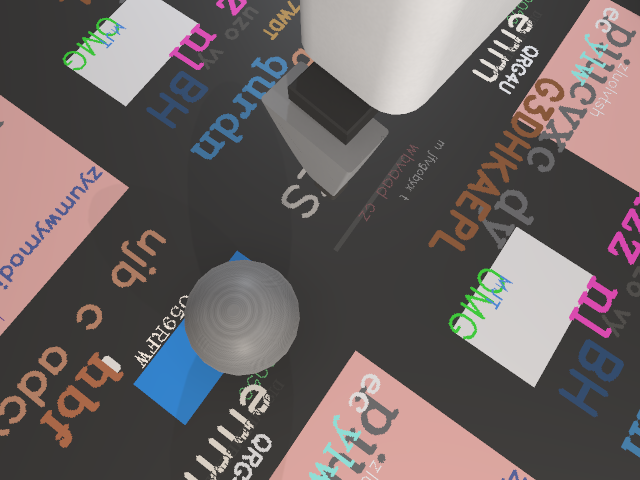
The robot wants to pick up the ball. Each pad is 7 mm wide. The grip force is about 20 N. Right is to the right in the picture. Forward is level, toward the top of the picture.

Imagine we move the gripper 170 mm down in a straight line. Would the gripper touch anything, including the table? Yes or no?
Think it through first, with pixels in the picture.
Path of the gripper's tip: [397, 114] to [357, 233]
Height above the table: 179 mm to 10 mm
Nothing is in the way.
Answer: No
